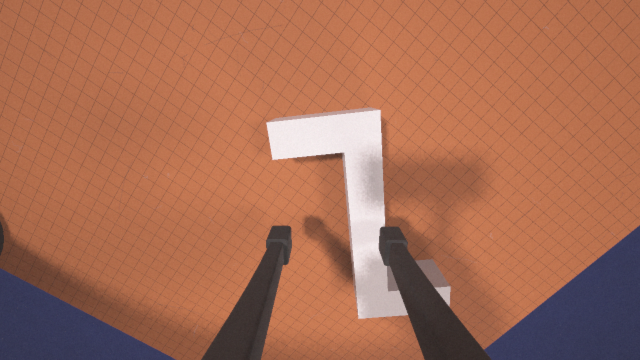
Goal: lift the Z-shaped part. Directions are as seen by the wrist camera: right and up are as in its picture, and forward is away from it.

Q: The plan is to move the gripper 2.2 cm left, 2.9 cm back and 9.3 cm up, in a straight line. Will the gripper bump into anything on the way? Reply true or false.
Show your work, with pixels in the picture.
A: Path of the gripper's tip: (335, 237) to (284, 25)
Height above the table: 3.9 cm to 3.9 cm
Nothing is in the way.
Answer: false

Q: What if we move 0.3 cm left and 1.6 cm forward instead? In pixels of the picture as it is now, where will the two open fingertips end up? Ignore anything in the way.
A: (288, 231) and (366, 232)

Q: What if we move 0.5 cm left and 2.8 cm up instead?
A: (282, 183) and (369, 184)

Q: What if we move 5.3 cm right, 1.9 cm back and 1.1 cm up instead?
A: (405, 222) and (507, 223)

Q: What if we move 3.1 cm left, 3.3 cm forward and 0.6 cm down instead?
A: (248, 236) and (319, 237)

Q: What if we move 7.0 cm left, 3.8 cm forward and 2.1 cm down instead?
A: (191, 256) and (259, 256)

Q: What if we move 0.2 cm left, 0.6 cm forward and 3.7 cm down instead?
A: (289, 303) and (373, 304)
